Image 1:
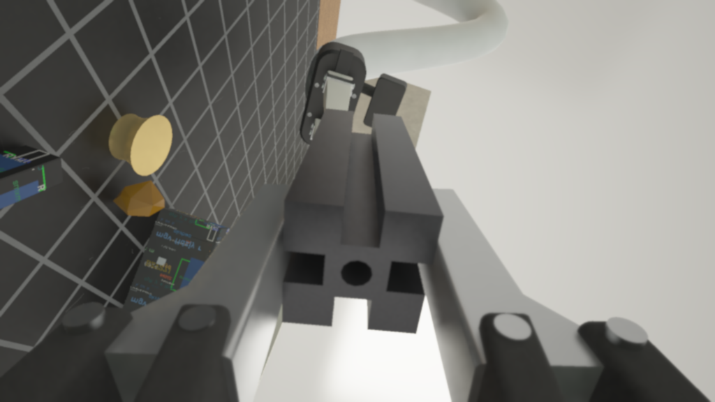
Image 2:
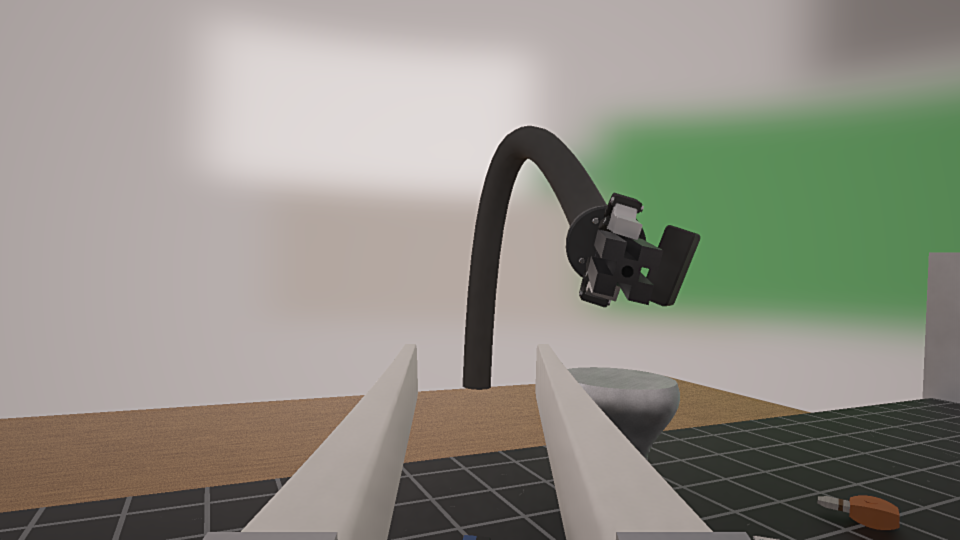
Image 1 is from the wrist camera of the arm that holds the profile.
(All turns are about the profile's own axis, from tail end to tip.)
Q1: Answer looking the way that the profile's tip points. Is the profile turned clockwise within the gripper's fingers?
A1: yes
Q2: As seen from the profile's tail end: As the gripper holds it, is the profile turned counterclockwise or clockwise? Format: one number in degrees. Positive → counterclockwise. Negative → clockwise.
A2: -5
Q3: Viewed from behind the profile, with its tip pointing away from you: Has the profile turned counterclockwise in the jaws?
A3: no
